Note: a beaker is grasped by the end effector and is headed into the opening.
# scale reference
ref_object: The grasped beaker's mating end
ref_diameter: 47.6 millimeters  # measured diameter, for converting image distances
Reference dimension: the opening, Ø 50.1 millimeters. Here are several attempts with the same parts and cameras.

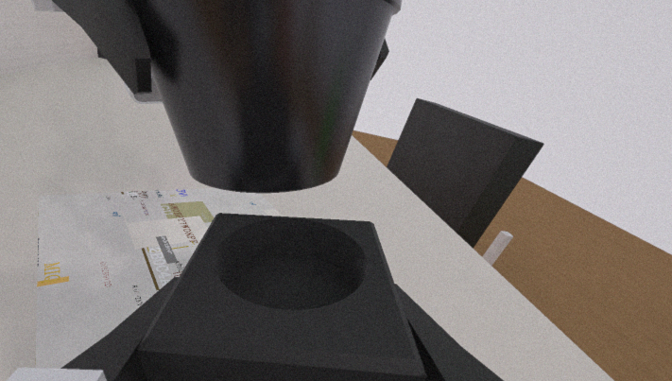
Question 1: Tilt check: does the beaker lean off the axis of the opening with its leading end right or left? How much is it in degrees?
0 deg
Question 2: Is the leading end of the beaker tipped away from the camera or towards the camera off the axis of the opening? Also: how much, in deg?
Towards, 2 deg
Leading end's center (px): (265, 165)

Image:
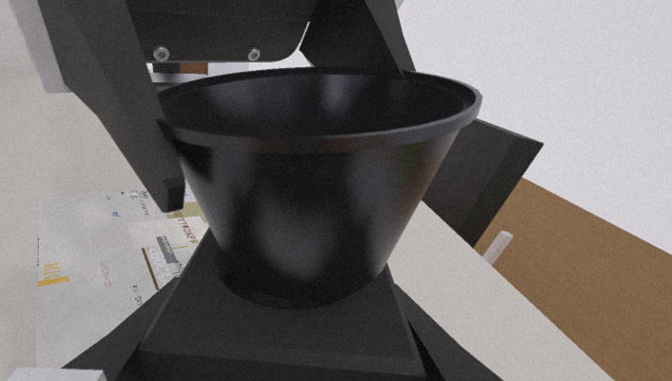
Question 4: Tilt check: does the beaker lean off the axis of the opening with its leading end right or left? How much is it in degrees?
Right, 3 deg
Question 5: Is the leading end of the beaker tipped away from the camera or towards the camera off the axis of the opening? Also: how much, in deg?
Away, 5 deg
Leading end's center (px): (305, 240)
